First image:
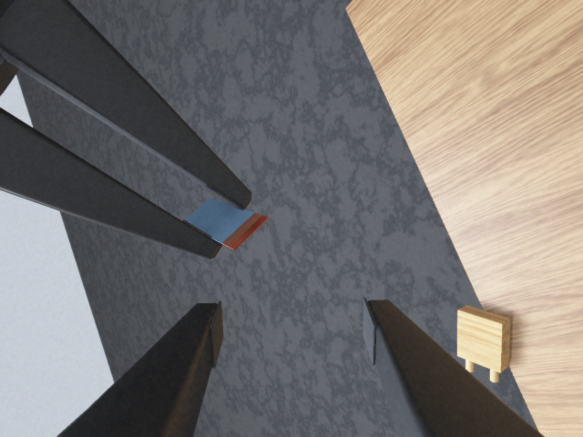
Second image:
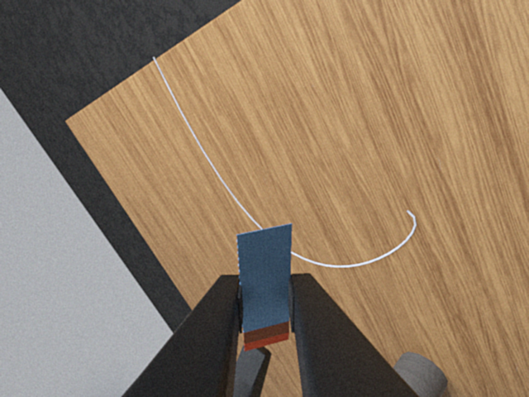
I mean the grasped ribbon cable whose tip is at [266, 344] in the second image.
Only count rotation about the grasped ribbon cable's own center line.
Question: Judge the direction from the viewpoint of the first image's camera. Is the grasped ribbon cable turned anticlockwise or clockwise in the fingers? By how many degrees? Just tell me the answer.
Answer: Clockwise, 16°
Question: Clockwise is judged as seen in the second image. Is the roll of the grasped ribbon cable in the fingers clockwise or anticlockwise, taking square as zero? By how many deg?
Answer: Anticlockwise, 16°
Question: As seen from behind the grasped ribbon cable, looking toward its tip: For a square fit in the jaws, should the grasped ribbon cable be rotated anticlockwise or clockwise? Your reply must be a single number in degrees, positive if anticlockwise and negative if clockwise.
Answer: -16
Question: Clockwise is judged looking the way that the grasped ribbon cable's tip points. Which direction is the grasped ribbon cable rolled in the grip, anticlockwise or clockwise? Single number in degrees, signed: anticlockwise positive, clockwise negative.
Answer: 16
